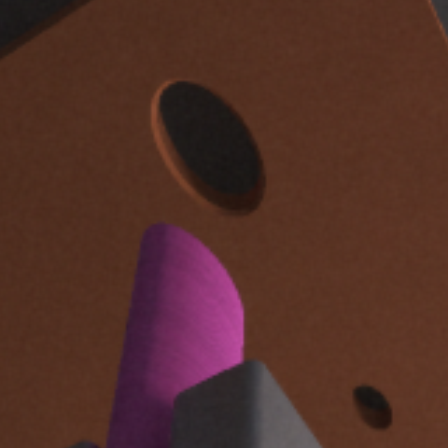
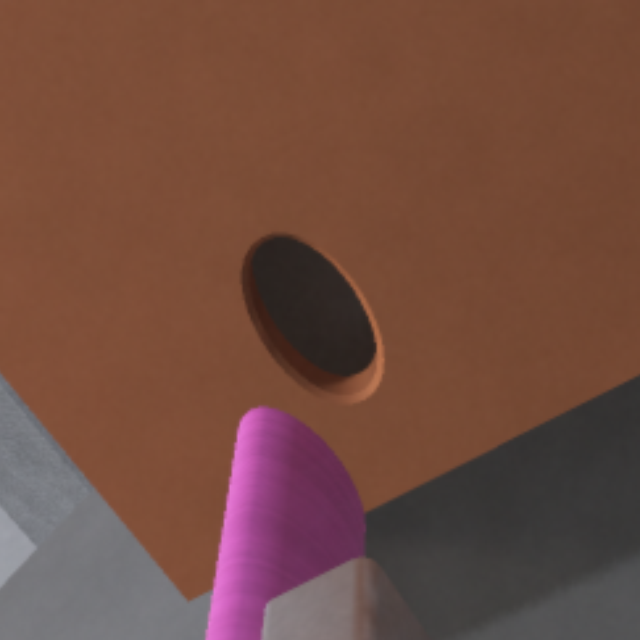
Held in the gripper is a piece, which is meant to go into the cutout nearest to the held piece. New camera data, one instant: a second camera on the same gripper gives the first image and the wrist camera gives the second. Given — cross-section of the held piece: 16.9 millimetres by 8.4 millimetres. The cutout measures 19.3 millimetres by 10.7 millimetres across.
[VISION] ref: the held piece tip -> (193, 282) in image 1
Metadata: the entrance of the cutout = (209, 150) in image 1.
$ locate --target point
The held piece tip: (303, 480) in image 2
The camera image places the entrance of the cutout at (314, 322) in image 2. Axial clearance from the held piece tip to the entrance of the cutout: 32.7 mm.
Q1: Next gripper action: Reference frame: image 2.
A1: It's lined up and straight, so guide it straight in.
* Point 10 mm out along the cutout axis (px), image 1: (206, 185)
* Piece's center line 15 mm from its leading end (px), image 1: (186, 357)
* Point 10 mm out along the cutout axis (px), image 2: (310, 366)
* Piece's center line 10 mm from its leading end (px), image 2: (298, 541)
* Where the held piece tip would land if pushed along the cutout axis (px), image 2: (317, 318)
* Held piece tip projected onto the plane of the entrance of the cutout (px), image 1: (206, 153)
